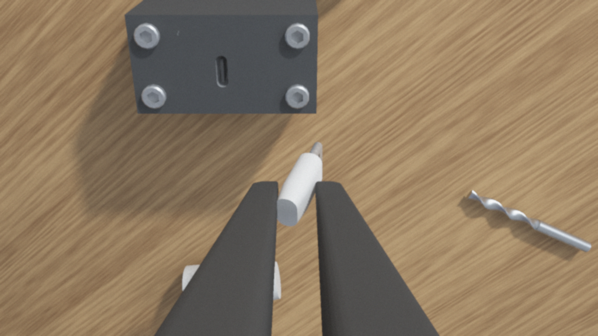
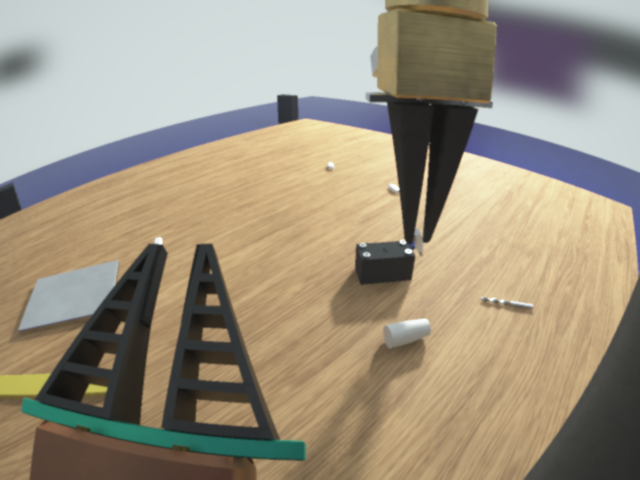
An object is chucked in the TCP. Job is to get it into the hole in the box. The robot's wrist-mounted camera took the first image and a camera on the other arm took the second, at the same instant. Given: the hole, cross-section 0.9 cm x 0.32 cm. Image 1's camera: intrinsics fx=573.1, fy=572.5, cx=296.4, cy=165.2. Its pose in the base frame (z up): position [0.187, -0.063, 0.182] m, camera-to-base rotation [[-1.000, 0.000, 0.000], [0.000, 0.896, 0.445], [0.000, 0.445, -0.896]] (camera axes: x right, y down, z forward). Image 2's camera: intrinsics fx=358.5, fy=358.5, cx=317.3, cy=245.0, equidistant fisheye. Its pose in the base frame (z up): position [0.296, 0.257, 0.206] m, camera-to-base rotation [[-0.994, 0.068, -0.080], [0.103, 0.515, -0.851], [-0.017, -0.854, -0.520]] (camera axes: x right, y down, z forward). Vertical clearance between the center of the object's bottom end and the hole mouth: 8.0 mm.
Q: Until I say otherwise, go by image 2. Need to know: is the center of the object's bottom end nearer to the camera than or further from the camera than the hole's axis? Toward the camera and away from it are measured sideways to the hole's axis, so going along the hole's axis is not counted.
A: Nearer
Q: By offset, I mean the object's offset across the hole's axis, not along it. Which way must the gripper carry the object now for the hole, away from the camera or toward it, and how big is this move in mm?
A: Away from the camera, 10.2 mm.
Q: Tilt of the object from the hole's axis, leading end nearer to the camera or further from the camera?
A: Further
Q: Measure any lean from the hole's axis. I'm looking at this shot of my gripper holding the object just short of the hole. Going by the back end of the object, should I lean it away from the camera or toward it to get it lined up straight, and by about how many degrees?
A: Away from the camera, 15.7°
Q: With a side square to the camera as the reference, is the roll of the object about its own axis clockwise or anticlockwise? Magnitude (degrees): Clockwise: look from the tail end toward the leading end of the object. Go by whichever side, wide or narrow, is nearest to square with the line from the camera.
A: Can't tell exactly from this view: probably between 5.0° clockwise and 44.0° anticlockwise. I'd look again from closer, or from another side.
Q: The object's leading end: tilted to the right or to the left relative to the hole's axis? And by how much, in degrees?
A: 14.0° right
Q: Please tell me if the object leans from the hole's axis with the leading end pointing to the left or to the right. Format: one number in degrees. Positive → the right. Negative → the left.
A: +14.0
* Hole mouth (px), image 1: [222, 71]
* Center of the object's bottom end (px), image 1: [318, 154]
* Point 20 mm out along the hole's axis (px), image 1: [212, 96]
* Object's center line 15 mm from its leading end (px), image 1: [301, 185]
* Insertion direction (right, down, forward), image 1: [0.00, -0.44, 0.90]
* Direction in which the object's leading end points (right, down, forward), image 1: [0.32, -0.56, 0.77]
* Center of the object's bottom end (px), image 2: [420, 253]
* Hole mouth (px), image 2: [385, 250]
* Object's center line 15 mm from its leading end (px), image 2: [418, 241]
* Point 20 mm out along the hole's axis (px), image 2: [386, 232]
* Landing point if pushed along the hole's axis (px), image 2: [419, 261]
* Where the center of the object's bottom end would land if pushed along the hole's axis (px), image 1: [317, 142]
